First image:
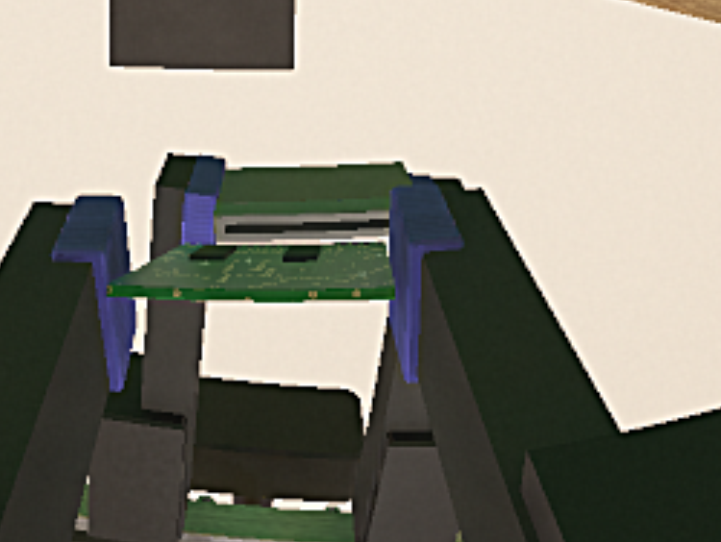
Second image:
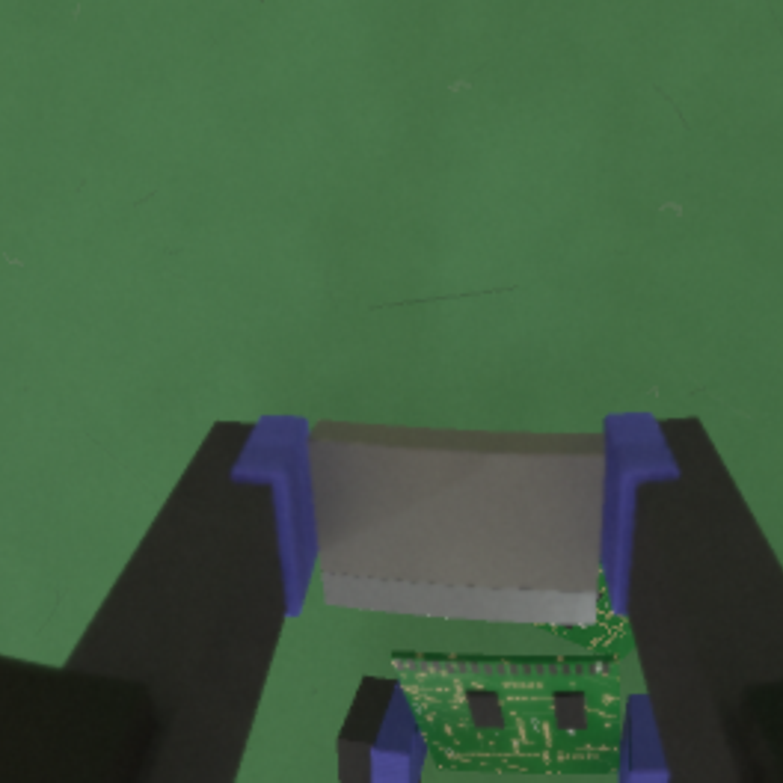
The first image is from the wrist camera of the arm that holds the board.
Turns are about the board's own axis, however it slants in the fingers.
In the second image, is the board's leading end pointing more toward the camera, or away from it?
toward
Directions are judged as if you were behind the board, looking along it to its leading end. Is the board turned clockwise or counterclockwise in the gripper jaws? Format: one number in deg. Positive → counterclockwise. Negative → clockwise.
-1
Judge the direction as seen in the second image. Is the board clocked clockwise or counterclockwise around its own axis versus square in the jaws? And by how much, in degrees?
counterclockwise, 1°
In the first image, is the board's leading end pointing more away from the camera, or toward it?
away
